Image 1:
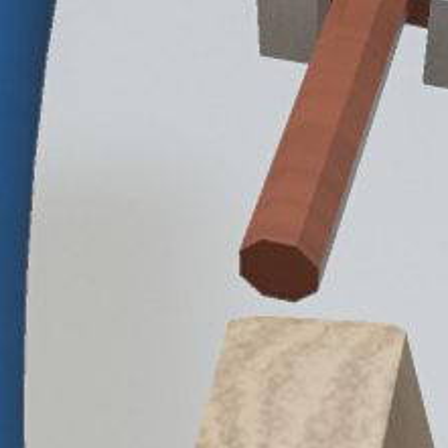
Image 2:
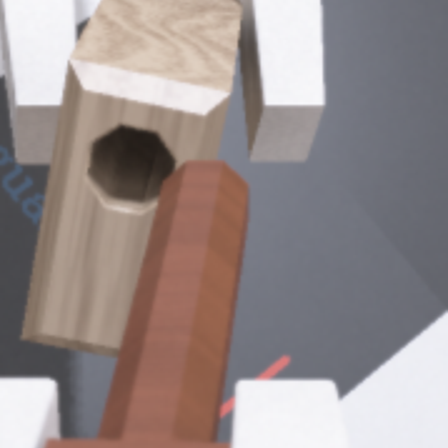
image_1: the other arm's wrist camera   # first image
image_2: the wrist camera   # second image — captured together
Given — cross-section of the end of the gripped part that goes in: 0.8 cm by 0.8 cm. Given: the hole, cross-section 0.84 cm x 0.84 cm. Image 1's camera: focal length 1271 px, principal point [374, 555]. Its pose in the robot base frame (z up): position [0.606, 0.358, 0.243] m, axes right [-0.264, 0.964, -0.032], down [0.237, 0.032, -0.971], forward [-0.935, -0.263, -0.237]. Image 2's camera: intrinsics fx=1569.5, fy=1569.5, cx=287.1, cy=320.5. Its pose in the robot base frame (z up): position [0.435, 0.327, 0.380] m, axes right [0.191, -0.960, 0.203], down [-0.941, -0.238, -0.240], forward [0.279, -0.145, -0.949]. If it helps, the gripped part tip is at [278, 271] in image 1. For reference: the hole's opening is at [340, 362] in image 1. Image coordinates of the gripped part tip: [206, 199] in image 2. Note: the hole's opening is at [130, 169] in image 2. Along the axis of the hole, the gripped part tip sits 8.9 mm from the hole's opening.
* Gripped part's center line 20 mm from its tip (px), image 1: [326, 135]
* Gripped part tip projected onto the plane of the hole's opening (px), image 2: [210, 170]
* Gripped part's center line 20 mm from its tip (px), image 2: [185, 305]
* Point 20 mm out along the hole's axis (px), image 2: [109, 238]
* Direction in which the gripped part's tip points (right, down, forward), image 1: [-0.21, 0.84, -0.51]
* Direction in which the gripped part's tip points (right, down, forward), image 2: [0.04, -0.51, 0.86]
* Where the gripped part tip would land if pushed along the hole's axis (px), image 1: [259, 347]
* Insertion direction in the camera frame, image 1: [-0.18, 0.90, -0.39]
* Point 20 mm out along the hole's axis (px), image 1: [378, 195]

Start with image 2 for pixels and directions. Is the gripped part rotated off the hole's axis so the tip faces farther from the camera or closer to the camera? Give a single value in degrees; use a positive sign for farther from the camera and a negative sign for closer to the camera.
-8

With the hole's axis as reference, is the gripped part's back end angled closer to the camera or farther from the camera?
Farther

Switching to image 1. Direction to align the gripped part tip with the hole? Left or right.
Right

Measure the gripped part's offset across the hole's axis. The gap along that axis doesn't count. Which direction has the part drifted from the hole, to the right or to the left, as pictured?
It has drifted to the left.
